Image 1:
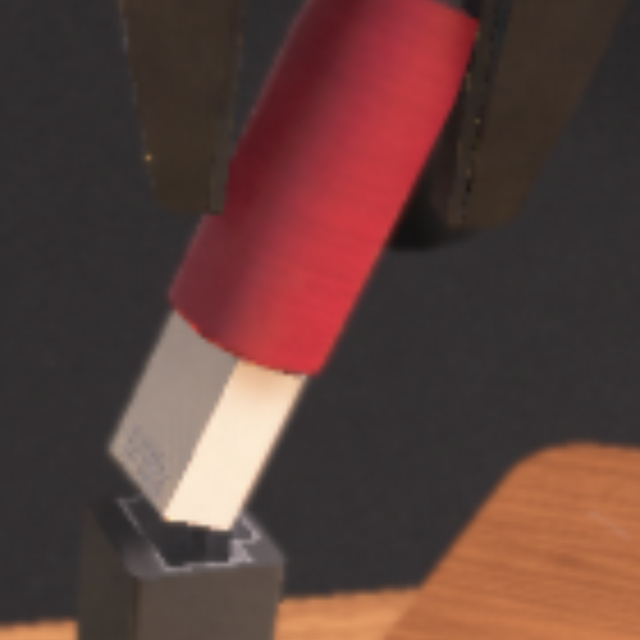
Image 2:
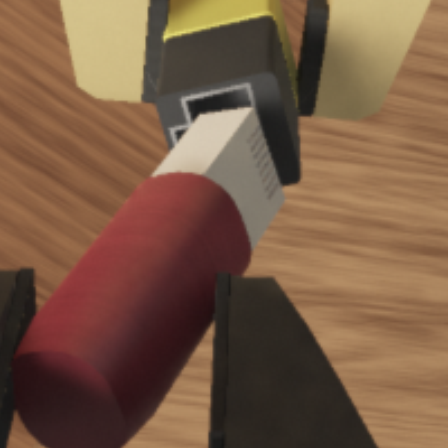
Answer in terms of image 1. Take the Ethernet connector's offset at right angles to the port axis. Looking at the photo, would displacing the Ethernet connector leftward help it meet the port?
No

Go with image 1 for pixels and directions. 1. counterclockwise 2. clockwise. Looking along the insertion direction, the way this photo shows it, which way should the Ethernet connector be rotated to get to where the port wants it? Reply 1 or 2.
2

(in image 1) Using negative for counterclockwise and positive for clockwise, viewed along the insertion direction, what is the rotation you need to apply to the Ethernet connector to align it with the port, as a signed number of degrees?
+5°

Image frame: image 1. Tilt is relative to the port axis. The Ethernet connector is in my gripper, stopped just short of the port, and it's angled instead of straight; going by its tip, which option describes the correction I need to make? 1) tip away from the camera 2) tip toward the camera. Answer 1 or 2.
1

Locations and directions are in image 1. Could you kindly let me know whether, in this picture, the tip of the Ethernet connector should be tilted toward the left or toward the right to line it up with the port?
The tip should be tilted toward the right.

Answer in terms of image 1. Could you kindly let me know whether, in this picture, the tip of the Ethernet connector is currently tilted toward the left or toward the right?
The tip is tilted toward the left.
